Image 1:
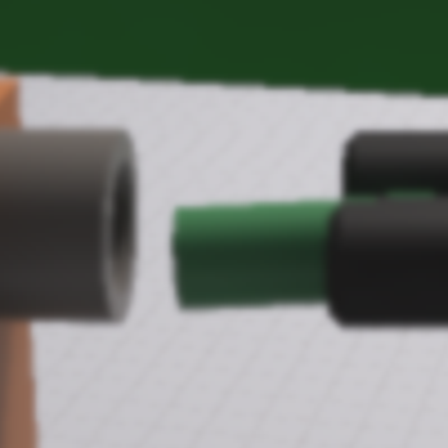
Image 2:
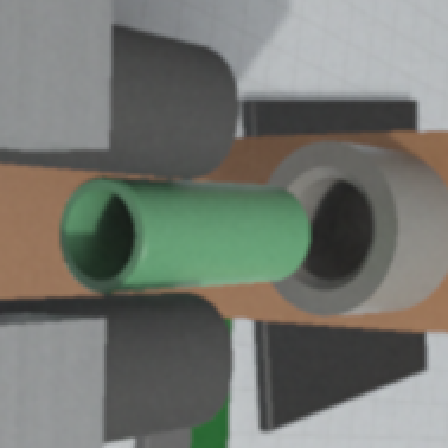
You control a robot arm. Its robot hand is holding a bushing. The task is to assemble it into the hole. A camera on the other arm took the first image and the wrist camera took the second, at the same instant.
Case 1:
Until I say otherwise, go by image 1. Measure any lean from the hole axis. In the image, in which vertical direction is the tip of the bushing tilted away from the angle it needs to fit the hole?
Down
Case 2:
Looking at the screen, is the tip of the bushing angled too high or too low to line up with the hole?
Too low
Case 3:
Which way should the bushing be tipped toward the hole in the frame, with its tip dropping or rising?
rising
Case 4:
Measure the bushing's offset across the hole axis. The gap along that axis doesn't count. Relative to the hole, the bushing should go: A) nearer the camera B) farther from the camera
A
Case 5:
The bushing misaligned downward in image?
Yes
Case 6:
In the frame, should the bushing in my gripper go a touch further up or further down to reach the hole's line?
up
